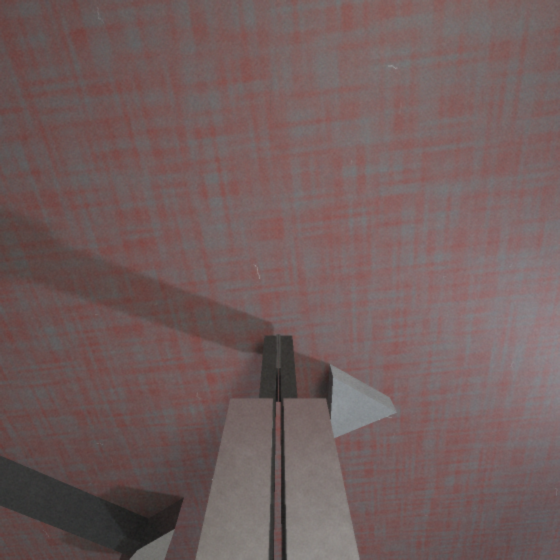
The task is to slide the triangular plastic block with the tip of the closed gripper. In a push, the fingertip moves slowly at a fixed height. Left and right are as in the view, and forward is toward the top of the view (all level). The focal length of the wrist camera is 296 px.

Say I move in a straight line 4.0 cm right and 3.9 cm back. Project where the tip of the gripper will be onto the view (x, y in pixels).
[341, 402]

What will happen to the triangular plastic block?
It slides along with almost no turn.
